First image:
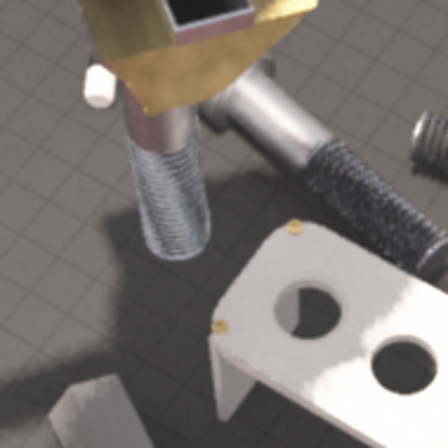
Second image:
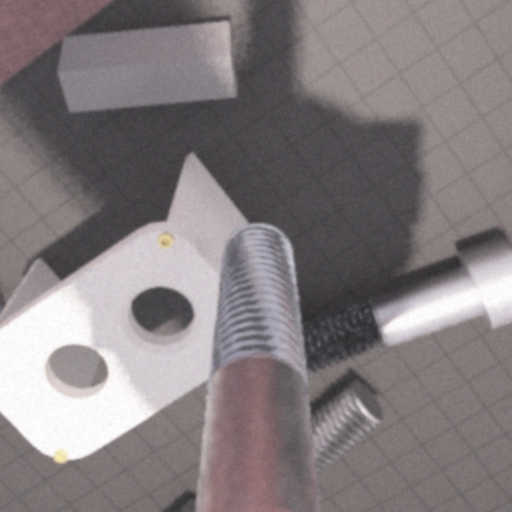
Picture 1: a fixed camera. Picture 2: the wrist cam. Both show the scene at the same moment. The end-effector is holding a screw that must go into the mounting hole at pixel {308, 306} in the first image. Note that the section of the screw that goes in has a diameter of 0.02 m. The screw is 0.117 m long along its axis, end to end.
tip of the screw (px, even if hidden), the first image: [177, 233]

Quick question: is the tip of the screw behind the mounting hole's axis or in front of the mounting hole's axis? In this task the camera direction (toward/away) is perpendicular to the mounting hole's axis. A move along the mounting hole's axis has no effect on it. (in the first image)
behind

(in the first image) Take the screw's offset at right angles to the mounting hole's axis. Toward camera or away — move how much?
20 mm toward the camera.
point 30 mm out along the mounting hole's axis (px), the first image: [308, 257]
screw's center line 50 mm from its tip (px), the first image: [164, 139]
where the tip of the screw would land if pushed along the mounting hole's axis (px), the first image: [181, 257]
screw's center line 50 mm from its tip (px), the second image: [257, 371]
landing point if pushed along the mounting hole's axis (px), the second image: [257, 230]
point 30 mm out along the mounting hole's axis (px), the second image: [144, 385]
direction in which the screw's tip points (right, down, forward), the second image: [0.00, -0.26, 0.97]
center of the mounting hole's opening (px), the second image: [160, 320]

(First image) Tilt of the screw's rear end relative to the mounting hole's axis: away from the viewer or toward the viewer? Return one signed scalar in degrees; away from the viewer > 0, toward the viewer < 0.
0
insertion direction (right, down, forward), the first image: [0.01, 0.40, 0.92]
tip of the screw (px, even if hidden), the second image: [257, 253]
